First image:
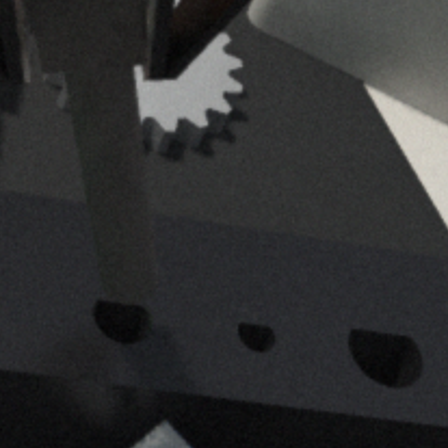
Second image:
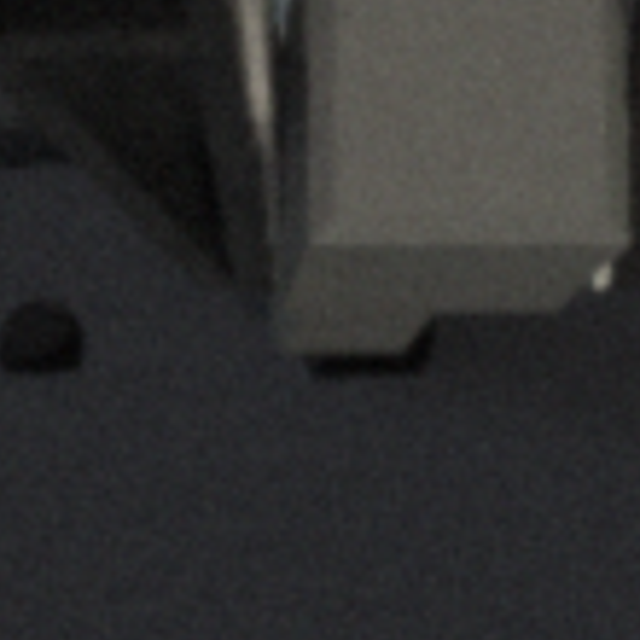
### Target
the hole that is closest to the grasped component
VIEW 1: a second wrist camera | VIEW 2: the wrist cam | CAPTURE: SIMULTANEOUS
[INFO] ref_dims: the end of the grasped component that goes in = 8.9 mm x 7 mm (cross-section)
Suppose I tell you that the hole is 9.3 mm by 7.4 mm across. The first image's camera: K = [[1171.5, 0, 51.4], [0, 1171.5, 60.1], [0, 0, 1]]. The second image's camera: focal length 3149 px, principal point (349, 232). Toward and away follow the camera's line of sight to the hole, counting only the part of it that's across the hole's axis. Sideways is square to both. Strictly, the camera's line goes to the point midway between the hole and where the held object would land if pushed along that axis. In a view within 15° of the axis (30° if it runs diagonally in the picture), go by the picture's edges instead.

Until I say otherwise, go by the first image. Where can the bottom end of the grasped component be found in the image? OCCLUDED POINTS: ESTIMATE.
(129, 279)

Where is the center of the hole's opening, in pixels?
(122, 316)

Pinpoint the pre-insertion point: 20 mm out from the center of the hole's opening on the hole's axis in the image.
(158, 243)

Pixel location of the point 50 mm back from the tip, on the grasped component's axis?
(95, 47)

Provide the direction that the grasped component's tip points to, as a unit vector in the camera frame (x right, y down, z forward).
[0.13, 0.71, 0.70]

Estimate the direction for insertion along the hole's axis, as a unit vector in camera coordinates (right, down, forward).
[-0.23, 0.69, 0.69]

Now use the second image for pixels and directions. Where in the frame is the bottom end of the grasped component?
(342, 312)

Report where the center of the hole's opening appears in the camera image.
(363, 331)

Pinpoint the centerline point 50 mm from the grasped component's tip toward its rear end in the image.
(414, 182)

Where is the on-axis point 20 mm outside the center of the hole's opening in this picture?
(267, 293)

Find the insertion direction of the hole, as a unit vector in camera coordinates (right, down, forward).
[0.29, 0.14, 0.95]

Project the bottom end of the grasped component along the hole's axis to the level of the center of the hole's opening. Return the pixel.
(387, 330)

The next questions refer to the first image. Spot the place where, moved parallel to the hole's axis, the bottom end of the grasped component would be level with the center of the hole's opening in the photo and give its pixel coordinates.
(112, 314)

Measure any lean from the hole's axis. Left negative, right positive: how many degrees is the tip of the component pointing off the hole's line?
19°

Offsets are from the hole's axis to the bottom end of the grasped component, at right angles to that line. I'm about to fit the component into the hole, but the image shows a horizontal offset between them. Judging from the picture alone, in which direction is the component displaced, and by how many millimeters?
Left, 1.5 mm.

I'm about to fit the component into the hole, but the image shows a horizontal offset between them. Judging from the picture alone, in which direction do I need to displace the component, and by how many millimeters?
Right, 1.5 mm.

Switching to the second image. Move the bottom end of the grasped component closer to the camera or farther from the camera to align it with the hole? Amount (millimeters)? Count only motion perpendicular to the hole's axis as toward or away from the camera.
Farther, 1.5 mm

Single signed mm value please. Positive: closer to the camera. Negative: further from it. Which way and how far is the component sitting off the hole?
1.5

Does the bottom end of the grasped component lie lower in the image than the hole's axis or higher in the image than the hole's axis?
Higher
